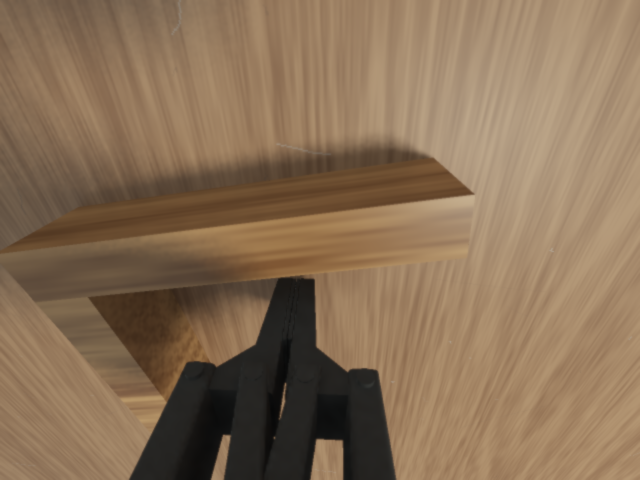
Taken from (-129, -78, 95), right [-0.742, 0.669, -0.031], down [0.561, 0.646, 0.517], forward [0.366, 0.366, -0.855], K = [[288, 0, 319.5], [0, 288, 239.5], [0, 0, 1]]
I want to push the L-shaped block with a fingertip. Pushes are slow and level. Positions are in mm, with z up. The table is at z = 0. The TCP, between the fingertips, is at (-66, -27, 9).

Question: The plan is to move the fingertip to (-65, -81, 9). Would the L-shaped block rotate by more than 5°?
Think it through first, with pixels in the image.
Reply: The push goes from (297, 300) to (179, 208).
In the image, it goes mostly left.
The center of mass is at (197, 285). Projected to the push's height, it's at (204, 274).
The push's line passes above the center of mass.
Pushing left, above the center of mass, turns it counterclockwise.
Answer: Yes.
